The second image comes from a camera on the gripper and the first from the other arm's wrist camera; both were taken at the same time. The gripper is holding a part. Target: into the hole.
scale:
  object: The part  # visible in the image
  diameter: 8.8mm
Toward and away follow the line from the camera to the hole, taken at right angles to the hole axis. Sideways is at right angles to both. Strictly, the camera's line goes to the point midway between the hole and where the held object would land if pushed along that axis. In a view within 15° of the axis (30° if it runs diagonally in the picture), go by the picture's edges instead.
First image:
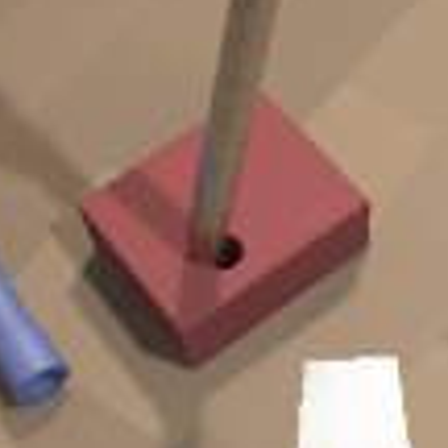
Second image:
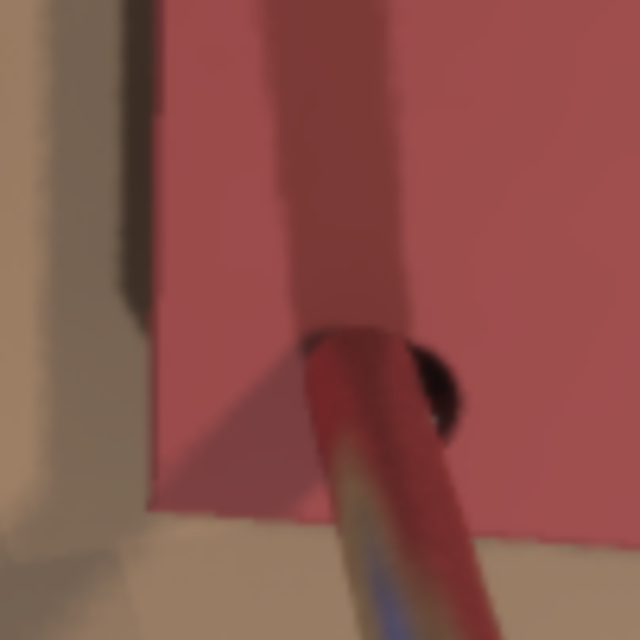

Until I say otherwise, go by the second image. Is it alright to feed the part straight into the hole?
No. Swing the part's tail end 13° to the left, pivoting on its tip. Move the part 3.4 mm to the right and 1.6 mm further from the camera. Then push it straight in.
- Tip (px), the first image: [205, 242]
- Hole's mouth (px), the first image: [222, 251]
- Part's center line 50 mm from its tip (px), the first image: [233, 101]
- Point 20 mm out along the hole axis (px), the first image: [213, 206]
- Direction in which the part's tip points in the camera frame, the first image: [-0.22, 0.44, 0.87]
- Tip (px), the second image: [360, 380]
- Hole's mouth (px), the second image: [399, 401]
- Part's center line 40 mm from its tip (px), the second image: [421, 603]
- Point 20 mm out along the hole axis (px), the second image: [370, 479]
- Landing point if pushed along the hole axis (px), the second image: [366, 367]
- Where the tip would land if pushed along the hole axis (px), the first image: [207, 250]
